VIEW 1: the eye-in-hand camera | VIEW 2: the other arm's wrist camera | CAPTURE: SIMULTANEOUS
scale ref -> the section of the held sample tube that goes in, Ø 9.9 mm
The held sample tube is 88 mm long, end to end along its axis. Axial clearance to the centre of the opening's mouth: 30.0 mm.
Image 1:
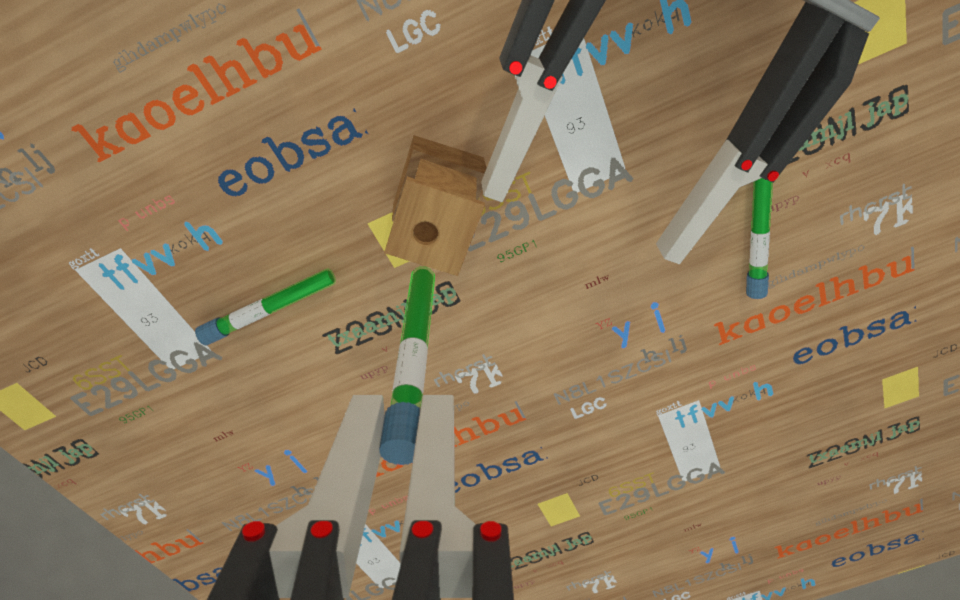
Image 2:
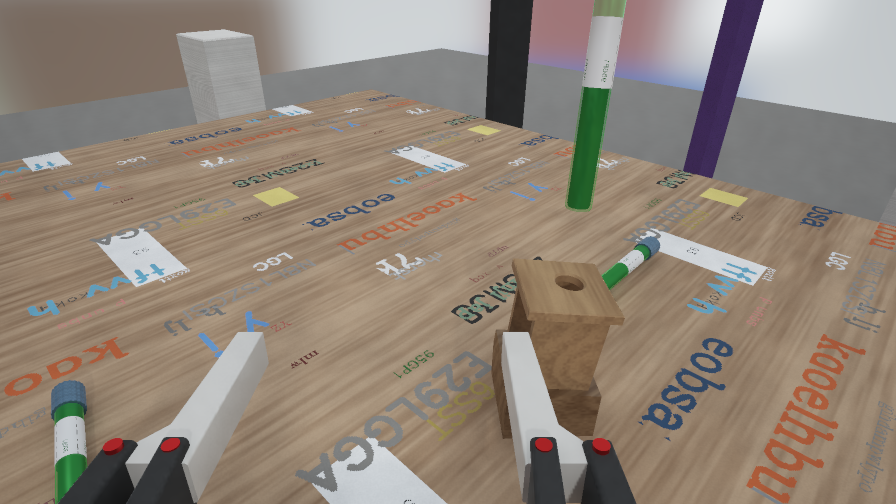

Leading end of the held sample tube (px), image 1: [423, 275]
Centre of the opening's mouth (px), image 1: [425, 234]
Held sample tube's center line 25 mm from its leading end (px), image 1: [418, 314]
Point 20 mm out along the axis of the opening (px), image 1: [421, 254]
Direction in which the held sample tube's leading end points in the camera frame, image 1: [0.01, -0.63, 0.78]
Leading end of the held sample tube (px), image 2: [577, 208]
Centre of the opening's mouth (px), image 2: [569, 281]
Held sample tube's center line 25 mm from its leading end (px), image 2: [588, 141]
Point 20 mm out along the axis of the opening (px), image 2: [581, 237]
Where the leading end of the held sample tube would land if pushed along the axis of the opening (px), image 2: [560, 275]
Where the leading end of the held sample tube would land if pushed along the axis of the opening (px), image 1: [428, 243]

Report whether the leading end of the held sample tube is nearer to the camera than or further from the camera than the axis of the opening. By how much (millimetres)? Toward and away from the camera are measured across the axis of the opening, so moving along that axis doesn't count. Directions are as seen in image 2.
Further, 2.7 mm

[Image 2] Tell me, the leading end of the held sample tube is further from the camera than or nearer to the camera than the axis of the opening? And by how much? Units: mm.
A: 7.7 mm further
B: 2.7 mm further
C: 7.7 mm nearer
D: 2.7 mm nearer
B

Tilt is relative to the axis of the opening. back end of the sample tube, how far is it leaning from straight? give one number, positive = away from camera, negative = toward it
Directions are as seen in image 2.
+6°

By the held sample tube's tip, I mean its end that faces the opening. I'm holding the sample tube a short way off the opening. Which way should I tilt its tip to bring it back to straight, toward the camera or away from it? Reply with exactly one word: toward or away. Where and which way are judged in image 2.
away

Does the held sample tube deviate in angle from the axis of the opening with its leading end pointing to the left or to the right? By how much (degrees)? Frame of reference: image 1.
Left, 2 deg
